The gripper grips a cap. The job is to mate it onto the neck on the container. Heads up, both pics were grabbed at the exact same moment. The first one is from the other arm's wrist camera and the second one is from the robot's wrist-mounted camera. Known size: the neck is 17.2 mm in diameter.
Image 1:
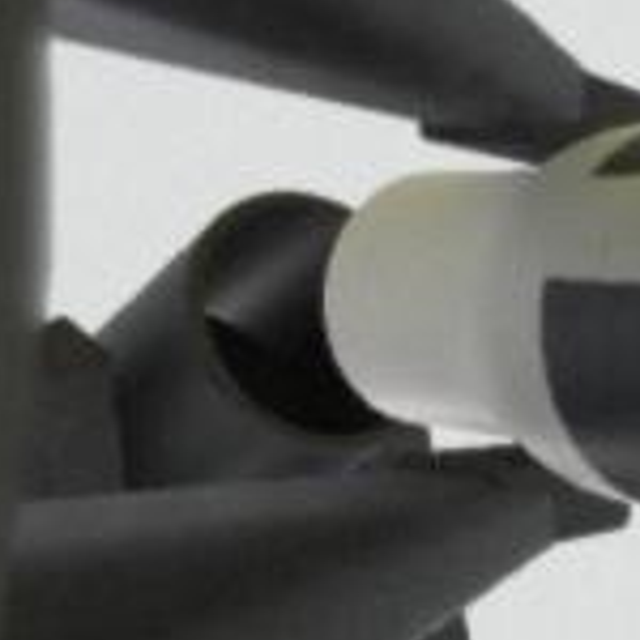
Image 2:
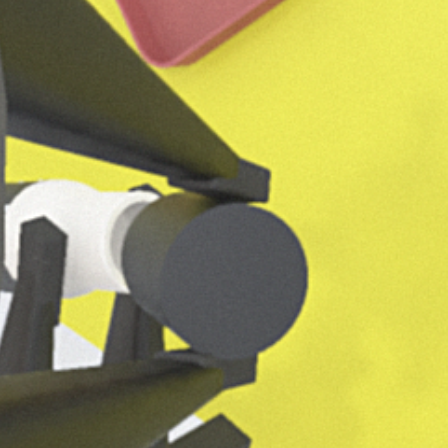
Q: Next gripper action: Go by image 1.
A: Tilt the cap's rear end 25° up in the image, pivoting on its leading end. Shift the cap 2.1 mm up in the image and 1.3 mm farther from the camera. Then push it straight on.
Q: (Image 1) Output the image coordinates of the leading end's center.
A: [319, 318]
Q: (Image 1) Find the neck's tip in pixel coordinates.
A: [432, 297]
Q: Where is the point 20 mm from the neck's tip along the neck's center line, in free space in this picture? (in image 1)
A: [287, 287]
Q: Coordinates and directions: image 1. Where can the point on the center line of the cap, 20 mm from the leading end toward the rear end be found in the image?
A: [201, 413]
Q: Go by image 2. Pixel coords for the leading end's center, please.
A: [185, 257]
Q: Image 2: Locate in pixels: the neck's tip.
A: [144, 243]
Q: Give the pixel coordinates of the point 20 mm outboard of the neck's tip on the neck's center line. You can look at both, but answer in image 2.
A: [225, 246]
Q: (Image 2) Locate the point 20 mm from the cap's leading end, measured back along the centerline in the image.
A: [226, 277]
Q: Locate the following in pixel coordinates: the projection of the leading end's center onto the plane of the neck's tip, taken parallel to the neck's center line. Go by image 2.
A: [136, 254]
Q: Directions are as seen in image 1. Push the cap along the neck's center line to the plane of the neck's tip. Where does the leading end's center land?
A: [413, 326]
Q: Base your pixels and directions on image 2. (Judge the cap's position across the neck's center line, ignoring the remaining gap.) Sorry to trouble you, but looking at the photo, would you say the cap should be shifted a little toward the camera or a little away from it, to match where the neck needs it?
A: away
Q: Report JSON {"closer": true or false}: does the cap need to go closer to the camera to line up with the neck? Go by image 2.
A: {"closer": false}
